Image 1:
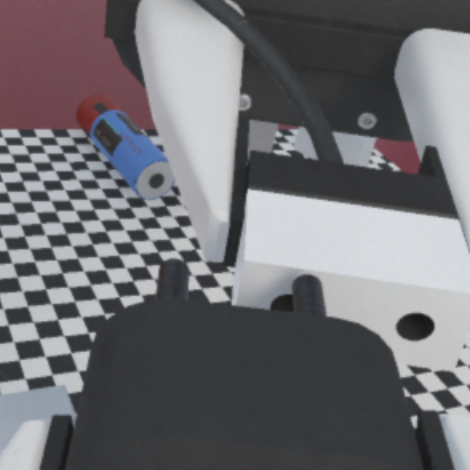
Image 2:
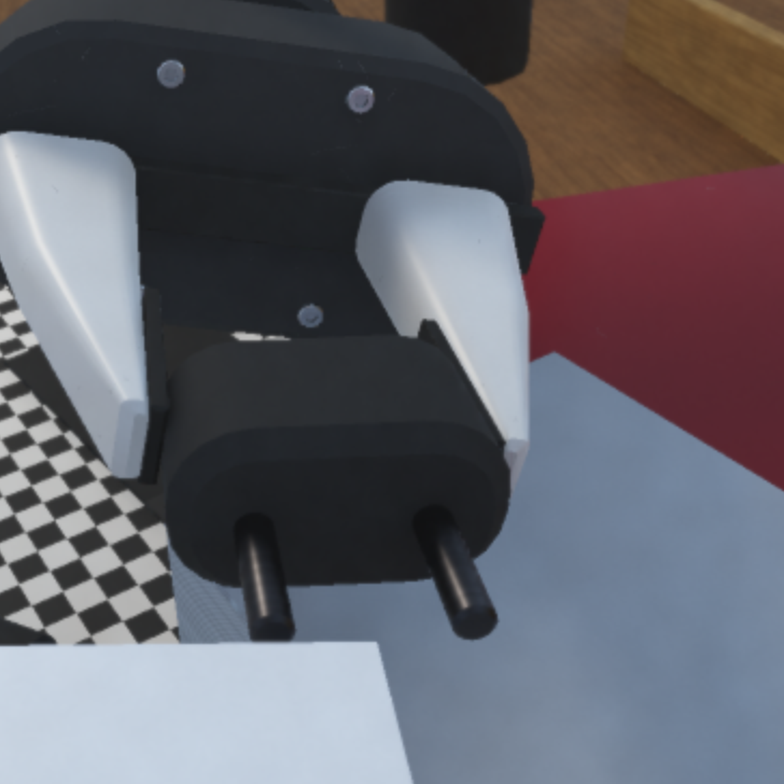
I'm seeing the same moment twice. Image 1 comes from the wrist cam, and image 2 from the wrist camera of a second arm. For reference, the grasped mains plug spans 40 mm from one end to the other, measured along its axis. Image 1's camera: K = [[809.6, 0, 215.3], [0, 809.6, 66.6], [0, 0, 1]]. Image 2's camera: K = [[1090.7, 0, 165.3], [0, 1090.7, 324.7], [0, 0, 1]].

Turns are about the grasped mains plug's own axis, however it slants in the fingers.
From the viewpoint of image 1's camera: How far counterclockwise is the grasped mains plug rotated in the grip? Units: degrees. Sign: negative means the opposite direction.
-10
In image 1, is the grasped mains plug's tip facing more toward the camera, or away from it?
Away
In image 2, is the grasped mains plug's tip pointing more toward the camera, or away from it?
Toward
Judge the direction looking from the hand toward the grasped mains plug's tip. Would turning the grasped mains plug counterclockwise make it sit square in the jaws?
Yes
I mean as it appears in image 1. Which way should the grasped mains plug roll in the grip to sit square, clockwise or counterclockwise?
Counterclockwise
